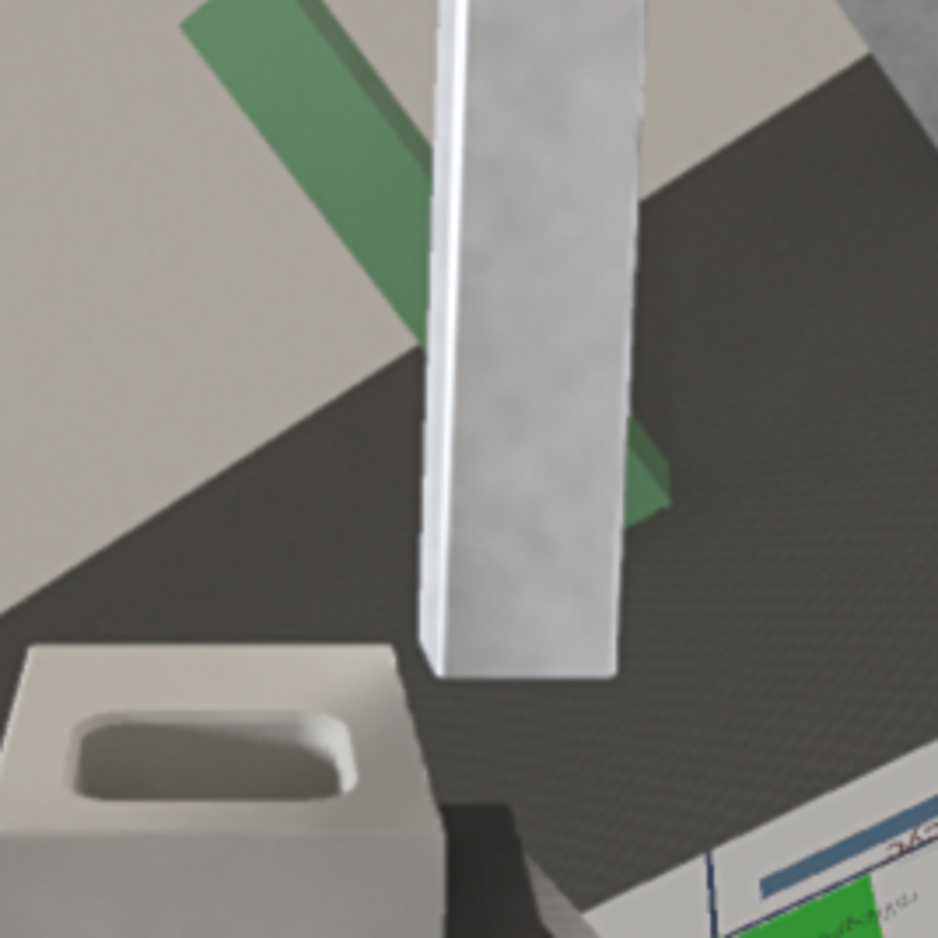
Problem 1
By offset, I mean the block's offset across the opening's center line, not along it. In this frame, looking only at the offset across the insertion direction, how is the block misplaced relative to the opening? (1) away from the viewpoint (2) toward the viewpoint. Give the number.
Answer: 1
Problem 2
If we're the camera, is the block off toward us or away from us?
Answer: away from us
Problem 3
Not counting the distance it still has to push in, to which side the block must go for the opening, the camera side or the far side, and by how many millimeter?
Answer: To the camera side, 21.8 mm.
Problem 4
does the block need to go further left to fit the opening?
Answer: yes
